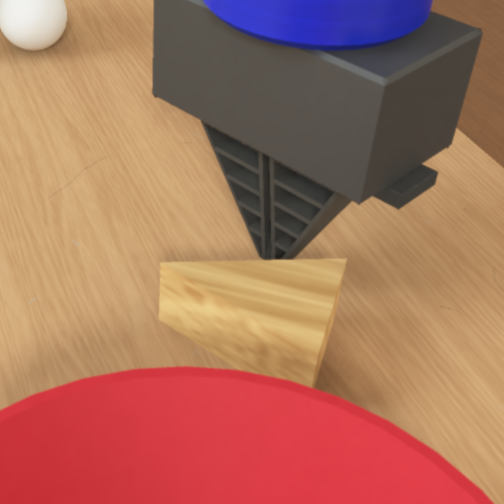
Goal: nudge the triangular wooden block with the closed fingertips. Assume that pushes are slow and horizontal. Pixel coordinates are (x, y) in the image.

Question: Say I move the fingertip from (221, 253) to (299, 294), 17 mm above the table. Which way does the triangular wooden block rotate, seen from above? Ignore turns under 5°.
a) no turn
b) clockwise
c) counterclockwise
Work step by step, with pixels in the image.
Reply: In the image, it goes mostly right.
The center of mass is at (269, 318). Projected to the push's height, it's at (270, 313).
The push's line passes above the center of mass.
Pushing right, above the center of mass, turns it clockwise.
Answer: b
